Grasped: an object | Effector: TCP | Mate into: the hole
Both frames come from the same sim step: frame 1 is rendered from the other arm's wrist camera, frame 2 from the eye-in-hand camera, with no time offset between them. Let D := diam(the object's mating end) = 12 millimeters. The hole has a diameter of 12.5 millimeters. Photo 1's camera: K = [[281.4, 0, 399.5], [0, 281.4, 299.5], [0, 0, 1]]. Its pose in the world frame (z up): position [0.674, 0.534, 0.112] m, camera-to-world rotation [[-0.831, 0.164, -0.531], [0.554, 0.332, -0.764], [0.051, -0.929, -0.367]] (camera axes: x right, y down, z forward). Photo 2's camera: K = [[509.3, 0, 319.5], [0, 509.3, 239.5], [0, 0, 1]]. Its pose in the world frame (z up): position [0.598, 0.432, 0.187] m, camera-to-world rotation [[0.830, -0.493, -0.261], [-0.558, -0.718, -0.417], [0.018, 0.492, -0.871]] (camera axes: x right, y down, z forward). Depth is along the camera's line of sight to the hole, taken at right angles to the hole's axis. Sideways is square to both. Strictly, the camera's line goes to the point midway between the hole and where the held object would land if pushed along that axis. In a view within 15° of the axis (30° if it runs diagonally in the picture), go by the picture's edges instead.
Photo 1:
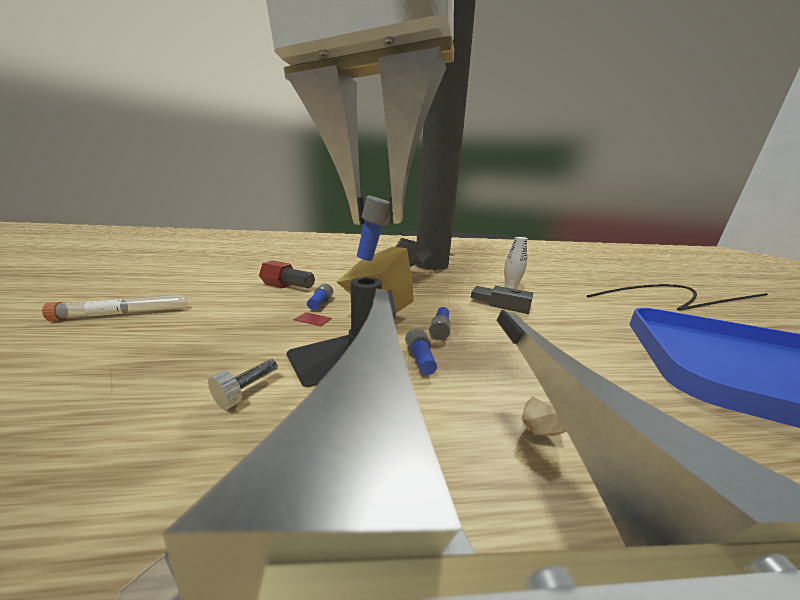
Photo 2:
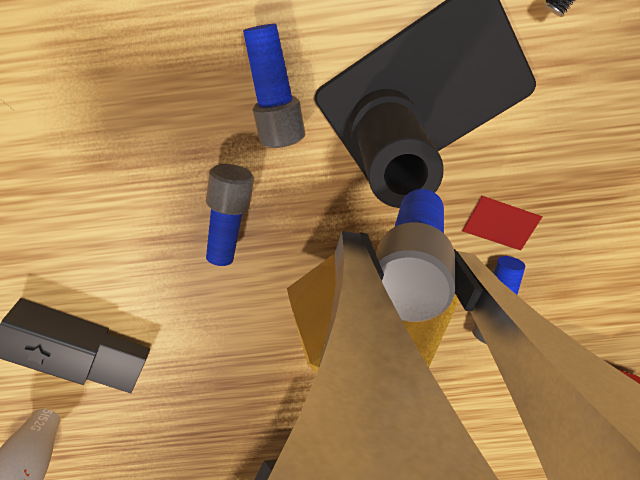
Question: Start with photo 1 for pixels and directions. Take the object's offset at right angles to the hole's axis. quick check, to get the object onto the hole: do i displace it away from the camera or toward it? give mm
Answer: toward the camera, 3 mm
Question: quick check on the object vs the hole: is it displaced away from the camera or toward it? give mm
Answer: away from the camera, 3 mm
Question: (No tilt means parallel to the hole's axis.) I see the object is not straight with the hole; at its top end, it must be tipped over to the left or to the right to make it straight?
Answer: It must be tipped to the left.
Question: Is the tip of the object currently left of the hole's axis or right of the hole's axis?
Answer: left
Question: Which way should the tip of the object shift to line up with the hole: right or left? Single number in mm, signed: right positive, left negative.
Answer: 1
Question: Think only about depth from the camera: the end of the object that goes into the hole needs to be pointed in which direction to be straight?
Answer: Toward the camera
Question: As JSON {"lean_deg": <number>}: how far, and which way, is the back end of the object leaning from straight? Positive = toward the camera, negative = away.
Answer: {"lean_deg": 3}
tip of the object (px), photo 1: (364,257)
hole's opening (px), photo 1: (366,281)
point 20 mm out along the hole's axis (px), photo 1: (366,252)
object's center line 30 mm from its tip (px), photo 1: (376,213)
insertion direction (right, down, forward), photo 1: [-0.05, 0.93, 0.37]
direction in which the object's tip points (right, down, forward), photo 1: [-0.30, 0.88, 0.37]
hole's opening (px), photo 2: (406,174)
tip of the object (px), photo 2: (421,208)
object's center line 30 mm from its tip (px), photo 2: (413,267)
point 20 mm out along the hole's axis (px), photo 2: (419,205)
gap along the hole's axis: 16 mm
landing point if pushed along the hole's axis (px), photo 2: (411,184)
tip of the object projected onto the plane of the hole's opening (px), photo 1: (364,280)
